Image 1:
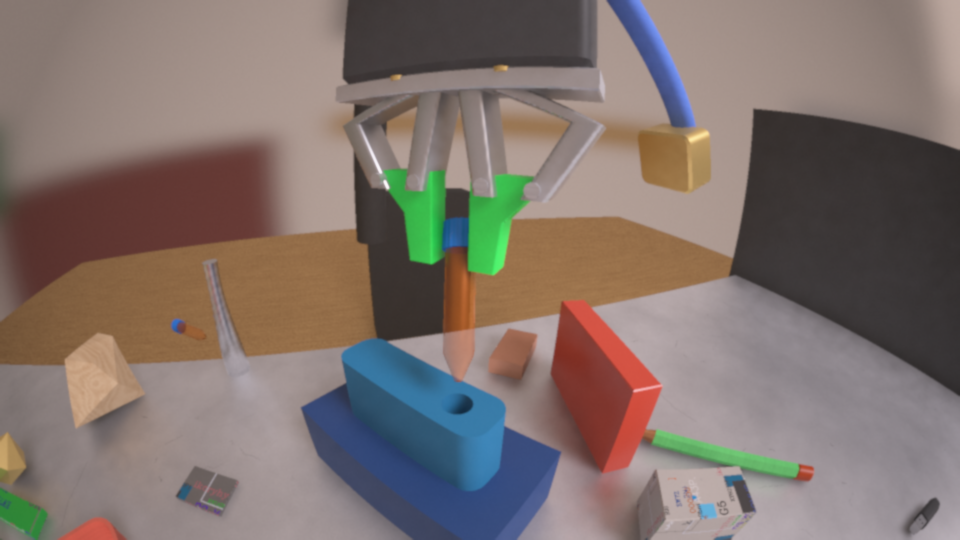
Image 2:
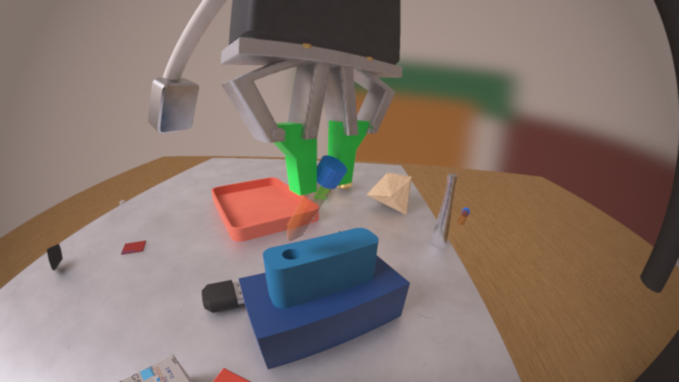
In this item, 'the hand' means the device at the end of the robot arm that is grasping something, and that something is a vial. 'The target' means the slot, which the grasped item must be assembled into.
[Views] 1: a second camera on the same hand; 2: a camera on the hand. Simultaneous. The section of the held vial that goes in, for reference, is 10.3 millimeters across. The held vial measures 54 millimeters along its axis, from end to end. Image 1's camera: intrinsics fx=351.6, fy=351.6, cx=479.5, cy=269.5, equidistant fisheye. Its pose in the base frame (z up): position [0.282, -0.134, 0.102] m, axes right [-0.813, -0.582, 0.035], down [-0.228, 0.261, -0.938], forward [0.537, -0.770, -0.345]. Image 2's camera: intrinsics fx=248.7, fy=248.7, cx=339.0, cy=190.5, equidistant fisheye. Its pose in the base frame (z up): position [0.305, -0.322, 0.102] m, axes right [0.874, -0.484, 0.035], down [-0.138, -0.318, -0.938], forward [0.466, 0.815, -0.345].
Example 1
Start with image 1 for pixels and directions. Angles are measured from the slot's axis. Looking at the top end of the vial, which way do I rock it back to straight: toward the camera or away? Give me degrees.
Toward the camera, 30°

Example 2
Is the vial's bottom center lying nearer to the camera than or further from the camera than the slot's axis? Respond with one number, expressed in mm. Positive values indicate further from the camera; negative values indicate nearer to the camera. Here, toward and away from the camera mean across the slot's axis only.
-0.2

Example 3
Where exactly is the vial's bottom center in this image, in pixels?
(458, 381)

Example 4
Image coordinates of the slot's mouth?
(457, 403)

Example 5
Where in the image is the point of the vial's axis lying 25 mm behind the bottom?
(459, 306)

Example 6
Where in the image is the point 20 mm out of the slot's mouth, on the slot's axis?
(457, 357)

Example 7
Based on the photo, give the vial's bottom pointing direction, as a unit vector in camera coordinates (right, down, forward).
[-0.02, 0.99, -0.16]

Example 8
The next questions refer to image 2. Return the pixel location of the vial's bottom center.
(289, 239)

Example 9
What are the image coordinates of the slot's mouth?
(291, 254)

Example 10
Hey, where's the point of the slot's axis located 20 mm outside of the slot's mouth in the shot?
(289, 224)

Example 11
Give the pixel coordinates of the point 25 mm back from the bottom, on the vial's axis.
(307, 208)

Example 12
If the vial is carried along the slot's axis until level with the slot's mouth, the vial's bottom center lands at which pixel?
(290, 254)

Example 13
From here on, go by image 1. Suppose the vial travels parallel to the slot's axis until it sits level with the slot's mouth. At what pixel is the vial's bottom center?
(458, 404)

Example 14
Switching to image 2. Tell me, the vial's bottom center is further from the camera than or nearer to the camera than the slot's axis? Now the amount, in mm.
Nearer, 0.2 mm
